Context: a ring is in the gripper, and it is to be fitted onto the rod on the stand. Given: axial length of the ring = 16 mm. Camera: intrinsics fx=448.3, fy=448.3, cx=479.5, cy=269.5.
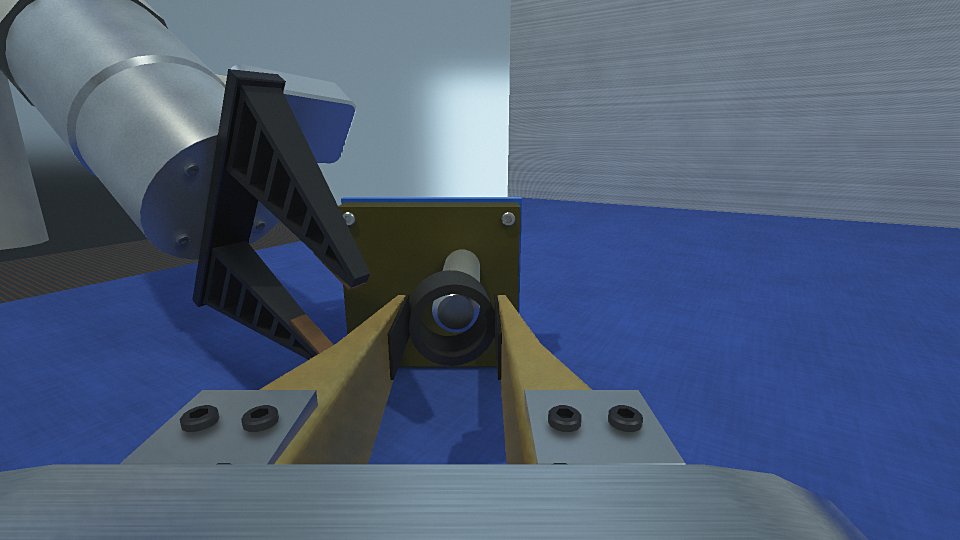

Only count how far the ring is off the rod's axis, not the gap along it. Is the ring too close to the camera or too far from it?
Too close
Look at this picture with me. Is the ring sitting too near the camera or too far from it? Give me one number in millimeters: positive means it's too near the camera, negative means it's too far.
+2.0 mm
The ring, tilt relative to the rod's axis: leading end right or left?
left
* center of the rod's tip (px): (455, 312)
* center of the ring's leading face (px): (449, 307)
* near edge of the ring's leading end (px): (455, 270)
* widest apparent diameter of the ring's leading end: 79 px
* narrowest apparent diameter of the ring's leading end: 73 px
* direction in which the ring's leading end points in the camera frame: [-0.14, -0.28, 0.95]
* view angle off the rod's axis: 22°
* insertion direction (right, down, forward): [0.00, -0.27, 0.96]
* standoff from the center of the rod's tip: 2.0 mm
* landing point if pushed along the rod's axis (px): (450, 305)
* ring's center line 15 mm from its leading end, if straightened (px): (446, 325)
